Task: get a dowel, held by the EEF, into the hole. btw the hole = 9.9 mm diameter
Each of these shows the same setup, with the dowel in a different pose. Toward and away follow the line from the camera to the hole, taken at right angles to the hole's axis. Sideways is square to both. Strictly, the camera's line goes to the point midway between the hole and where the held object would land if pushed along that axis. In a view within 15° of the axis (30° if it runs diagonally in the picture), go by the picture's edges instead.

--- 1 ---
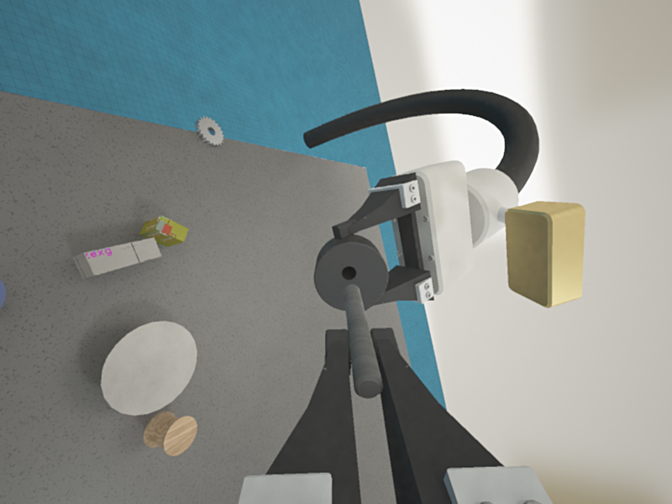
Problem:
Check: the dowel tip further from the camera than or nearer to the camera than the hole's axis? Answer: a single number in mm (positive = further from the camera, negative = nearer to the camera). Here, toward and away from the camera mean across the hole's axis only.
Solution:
0.1
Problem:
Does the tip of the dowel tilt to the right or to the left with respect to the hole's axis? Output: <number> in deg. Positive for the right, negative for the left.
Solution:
0

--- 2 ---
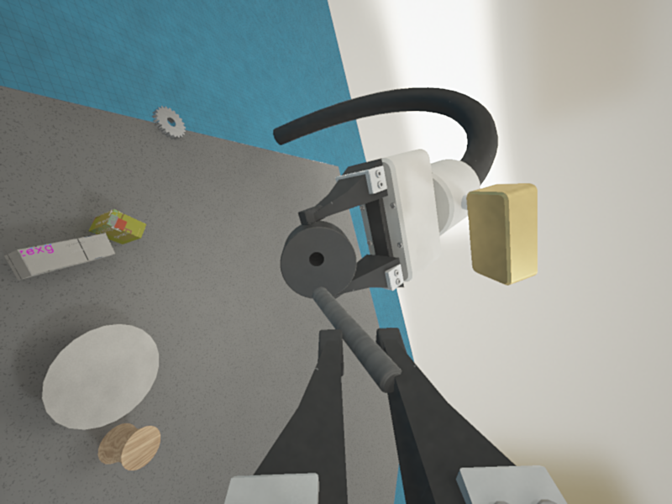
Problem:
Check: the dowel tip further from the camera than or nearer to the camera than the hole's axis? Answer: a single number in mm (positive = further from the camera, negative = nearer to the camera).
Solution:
11.0
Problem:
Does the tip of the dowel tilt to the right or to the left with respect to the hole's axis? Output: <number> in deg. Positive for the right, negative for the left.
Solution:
-17

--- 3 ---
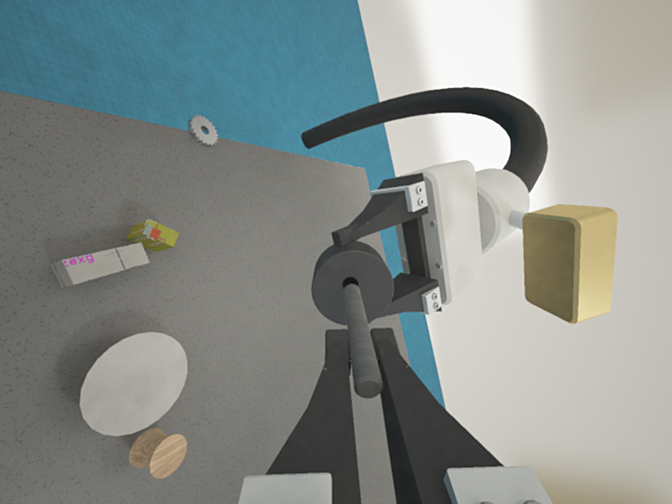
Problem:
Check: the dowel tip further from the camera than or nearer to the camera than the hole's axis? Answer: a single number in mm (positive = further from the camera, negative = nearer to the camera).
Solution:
0.0
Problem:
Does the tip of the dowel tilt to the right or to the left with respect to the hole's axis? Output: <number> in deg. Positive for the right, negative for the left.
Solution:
0

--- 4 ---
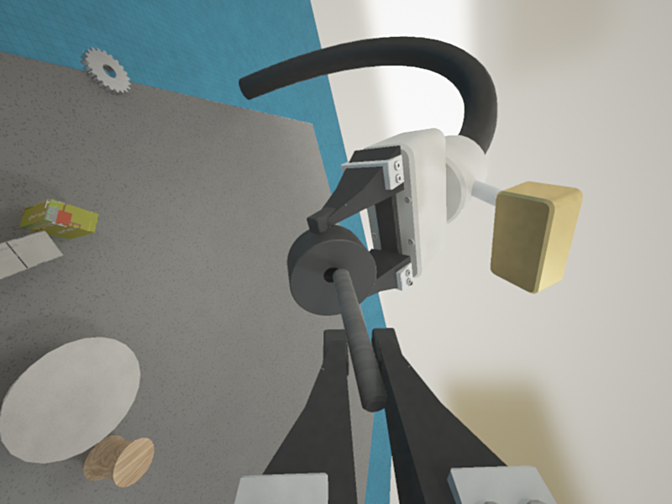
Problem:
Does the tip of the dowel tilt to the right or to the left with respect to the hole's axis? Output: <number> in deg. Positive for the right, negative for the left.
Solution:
6

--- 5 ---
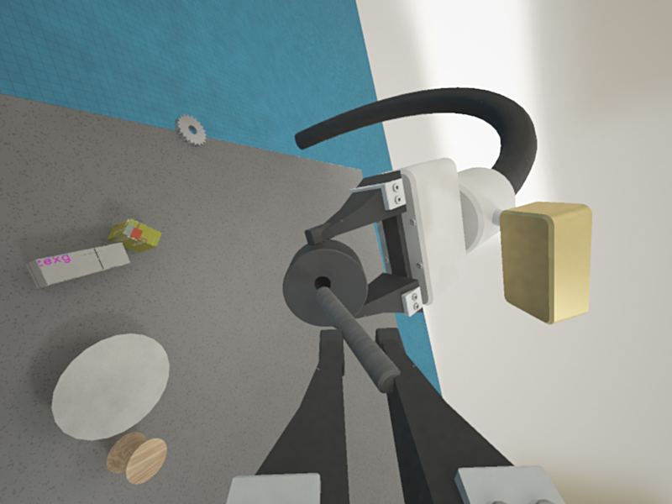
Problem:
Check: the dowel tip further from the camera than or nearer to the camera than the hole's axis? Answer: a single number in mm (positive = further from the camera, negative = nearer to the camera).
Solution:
2.7
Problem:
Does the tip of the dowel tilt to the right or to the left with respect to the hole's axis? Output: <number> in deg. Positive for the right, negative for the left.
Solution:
-20

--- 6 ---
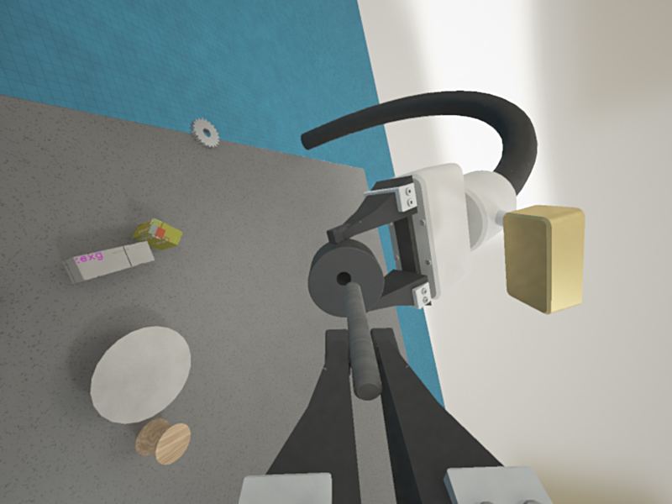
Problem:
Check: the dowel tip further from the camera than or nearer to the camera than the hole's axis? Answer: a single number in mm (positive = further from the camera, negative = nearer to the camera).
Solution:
-2.5
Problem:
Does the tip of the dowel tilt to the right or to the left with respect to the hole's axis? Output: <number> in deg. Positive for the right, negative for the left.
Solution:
1

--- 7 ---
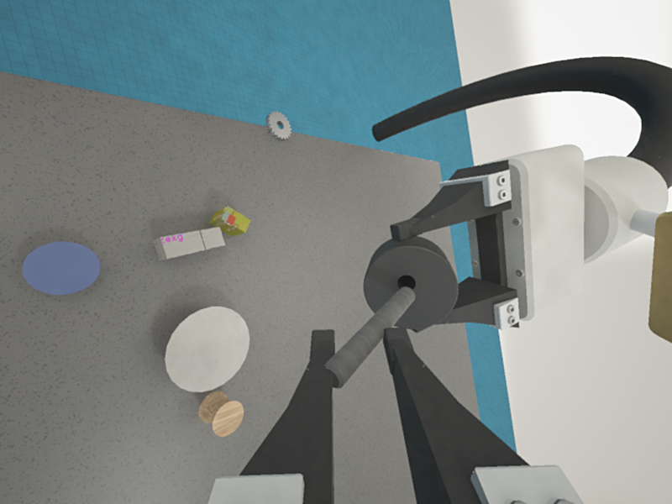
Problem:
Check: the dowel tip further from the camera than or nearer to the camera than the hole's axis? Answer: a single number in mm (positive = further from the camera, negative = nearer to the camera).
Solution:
4.8
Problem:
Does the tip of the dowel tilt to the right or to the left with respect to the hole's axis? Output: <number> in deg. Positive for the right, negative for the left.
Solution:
22
